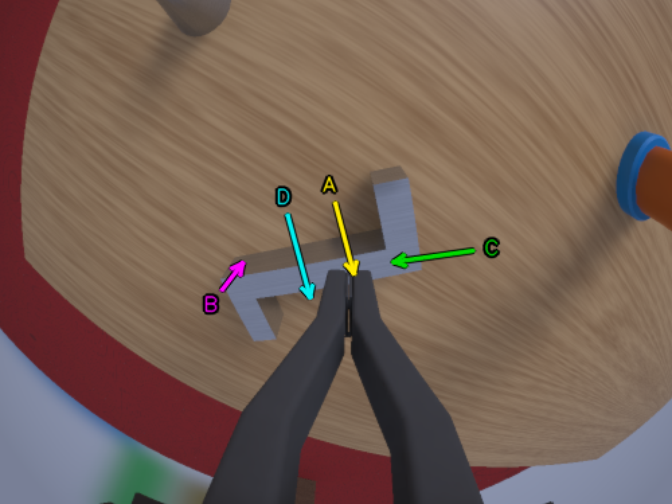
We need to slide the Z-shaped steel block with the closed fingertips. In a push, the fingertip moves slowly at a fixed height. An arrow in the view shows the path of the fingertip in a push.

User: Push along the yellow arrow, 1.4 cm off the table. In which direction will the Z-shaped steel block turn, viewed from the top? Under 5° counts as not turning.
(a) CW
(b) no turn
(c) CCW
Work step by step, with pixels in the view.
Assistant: The push goes from (335, 203) to (353, 273).
In the view, it goes mostly down.
The center of mass is at (318, 264).
The push's line passes right of the center of mass.
Pushing down, right of the center of mass, turns it clockwise.
Answer: a
